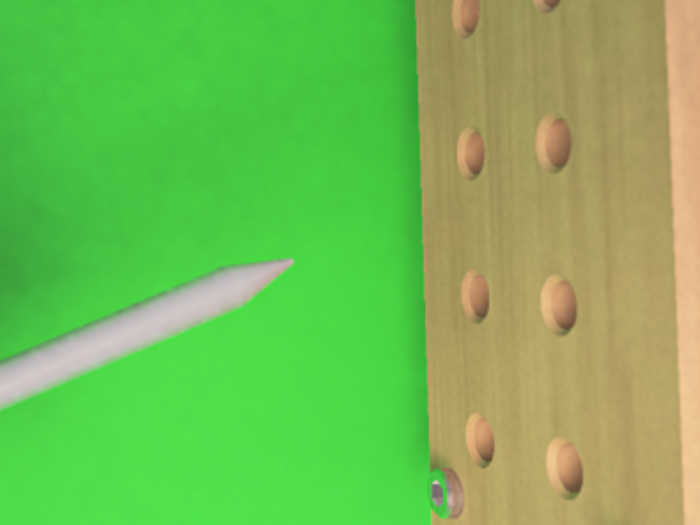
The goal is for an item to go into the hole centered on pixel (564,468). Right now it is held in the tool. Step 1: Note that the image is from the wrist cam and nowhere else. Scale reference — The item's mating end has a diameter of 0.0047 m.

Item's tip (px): (291, 260)
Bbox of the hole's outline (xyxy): [550, 443, 579, 493]
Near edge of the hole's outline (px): (578, 470)
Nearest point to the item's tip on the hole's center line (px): (305, 478)
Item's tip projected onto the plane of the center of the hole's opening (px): (545, 255)
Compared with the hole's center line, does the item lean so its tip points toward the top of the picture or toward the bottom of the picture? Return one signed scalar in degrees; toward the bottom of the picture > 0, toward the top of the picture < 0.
-21.0
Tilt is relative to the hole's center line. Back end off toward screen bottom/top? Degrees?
Toward screen bottom, 21.0°
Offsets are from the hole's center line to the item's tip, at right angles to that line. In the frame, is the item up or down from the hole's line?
It's up from the line in the frame.
